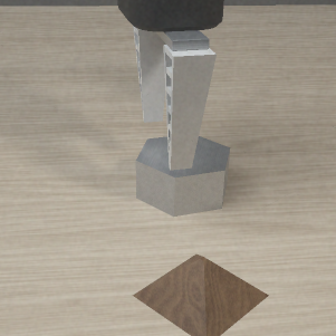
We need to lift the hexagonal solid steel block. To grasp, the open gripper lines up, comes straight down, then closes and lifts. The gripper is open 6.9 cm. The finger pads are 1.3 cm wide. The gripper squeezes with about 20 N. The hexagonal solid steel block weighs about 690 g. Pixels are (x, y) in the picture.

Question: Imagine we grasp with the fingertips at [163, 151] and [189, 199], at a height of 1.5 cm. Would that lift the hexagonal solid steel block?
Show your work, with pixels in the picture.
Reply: Way in: clear.
The fingers overlap it by 1.4 cm from their tips.
Width at the pads: 5.9 cm
Once gripped, the pads press on it about 5° from head-on.
Weight: about 690 g
Center of mass: [183, 172], 0.6 cm horizontally from the middle of where it's gripped
The pads can hold that.
Answer: Yes.
